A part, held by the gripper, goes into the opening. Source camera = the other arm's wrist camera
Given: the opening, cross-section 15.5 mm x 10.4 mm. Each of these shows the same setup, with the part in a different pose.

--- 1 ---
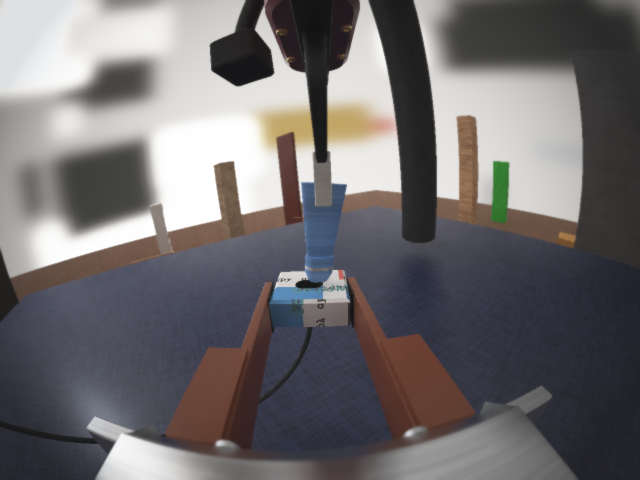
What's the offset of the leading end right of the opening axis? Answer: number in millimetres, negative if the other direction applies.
+5.1
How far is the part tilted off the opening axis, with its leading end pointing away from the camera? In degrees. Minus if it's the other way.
-1
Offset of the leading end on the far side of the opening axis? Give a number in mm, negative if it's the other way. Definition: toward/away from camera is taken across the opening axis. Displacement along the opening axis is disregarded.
-1.6
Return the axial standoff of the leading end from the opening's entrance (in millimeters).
3.2

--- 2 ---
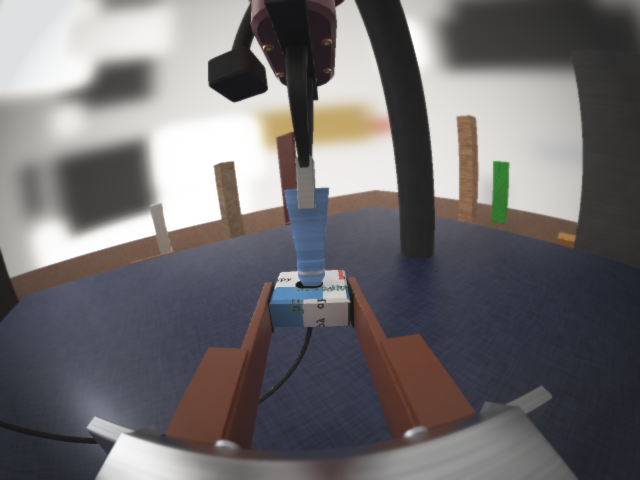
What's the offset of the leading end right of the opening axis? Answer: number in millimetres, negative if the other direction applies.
+1.5
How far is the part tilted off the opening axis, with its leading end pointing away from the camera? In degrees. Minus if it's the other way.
-6
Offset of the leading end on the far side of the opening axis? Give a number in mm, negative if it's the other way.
-0.9
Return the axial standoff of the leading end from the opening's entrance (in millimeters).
0.5

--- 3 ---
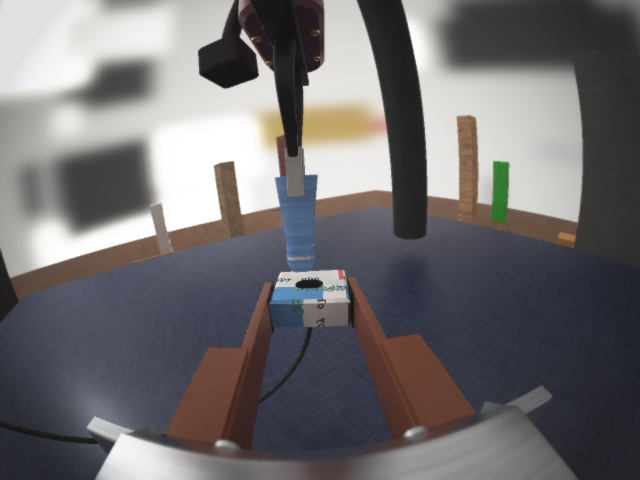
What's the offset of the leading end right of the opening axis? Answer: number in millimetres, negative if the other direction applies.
-3.6
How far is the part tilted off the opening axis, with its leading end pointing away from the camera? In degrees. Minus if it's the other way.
-9
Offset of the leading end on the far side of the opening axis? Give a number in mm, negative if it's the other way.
+2.9
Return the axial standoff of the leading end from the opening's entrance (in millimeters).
7.1

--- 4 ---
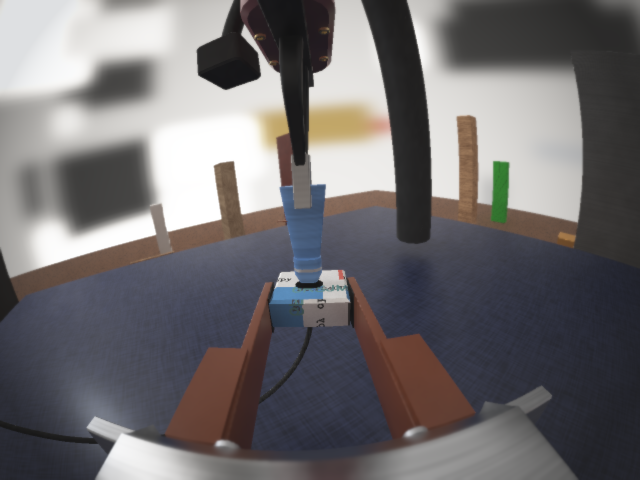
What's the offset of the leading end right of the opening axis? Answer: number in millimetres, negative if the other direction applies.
0.0
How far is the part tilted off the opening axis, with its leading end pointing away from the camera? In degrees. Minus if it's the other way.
0
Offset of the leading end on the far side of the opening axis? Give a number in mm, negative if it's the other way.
0.0
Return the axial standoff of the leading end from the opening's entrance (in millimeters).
2.2

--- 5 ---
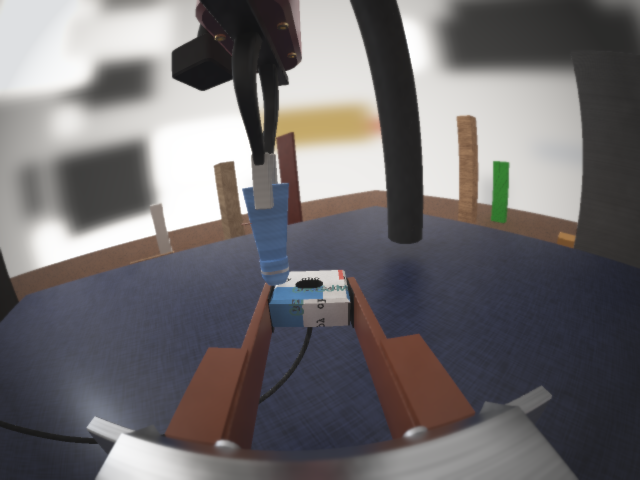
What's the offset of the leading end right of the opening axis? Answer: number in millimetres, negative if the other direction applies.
-17.4
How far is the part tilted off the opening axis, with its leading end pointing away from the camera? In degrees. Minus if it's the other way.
0
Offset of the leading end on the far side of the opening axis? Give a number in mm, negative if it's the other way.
-2.0
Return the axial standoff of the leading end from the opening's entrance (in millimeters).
3.9

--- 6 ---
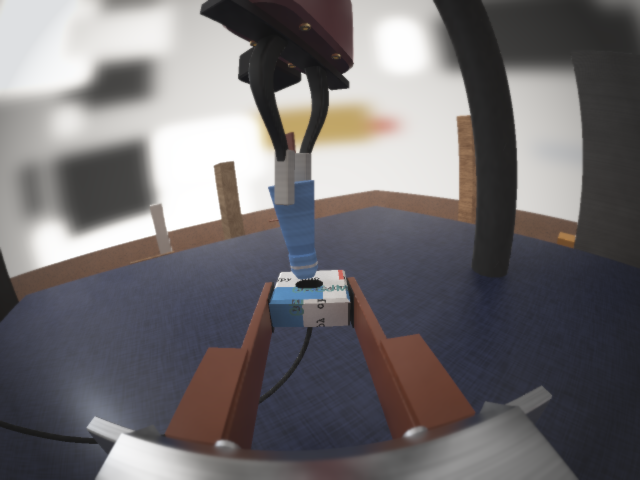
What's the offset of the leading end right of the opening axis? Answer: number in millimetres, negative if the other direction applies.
-1.5
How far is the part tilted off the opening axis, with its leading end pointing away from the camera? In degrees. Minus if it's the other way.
+3
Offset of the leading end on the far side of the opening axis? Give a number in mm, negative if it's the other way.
+2.2
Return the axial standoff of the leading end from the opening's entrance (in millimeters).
4.0

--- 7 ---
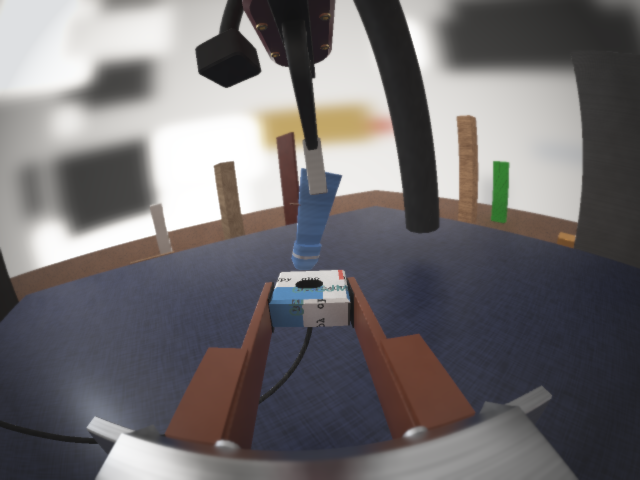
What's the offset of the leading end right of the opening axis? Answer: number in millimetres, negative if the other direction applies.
-2.4
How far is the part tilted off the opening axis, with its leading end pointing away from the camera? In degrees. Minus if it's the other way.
+2
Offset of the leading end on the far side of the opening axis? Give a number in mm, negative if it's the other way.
+0.4
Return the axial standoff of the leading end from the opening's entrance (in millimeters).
10.2

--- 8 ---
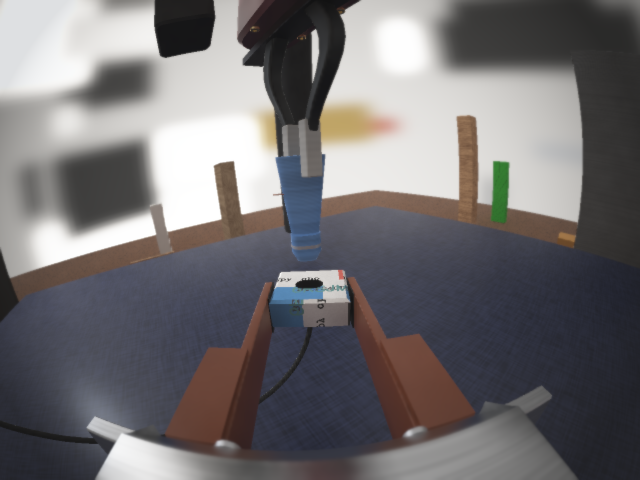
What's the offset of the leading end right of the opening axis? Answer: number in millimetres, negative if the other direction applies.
0.0
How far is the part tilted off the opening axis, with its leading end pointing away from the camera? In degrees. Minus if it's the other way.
+3
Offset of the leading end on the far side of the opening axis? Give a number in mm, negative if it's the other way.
-4.5
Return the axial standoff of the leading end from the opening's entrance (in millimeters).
16.9
